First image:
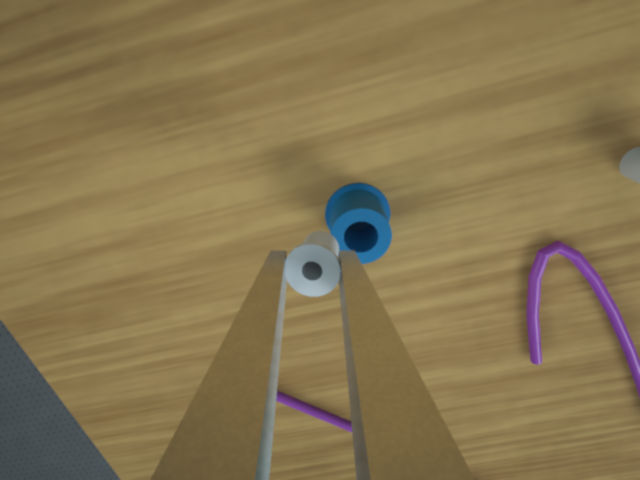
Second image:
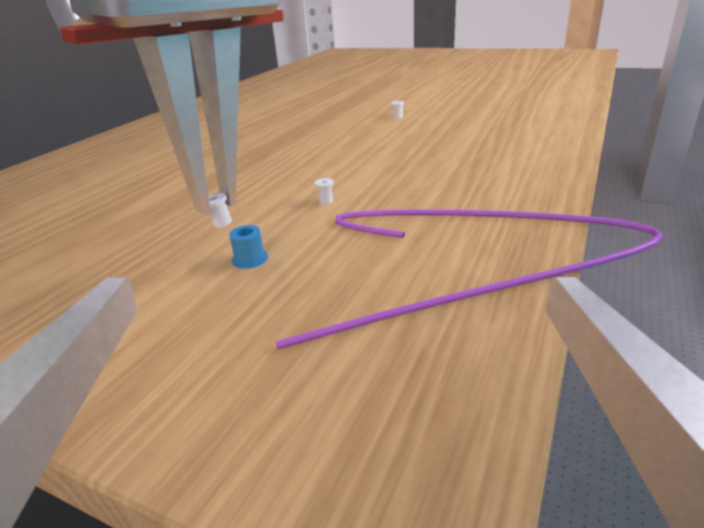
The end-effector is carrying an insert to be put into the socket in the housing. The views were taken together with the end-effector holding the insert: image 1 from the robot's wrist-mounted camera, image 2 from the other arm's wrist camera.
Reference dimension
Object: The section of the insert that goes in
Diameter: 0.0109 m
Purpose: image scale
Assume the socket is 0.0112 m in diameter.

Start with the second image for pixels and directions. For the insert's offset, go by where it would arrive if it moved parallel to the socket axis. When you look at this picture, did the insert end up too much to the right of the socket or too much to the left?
left
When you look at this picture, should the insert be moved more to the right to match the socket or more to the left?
right
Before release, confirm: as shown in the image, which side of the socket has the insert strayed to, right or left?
Left
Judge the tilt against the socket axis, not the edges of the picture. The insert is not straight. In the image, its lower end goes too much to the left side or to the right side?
right
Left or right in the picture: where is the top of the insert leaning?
Left
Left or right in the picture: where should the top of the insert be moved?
Right
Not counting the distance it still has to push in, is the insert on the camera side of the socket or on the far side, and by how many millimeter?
On the camera side, 5.6 mm.
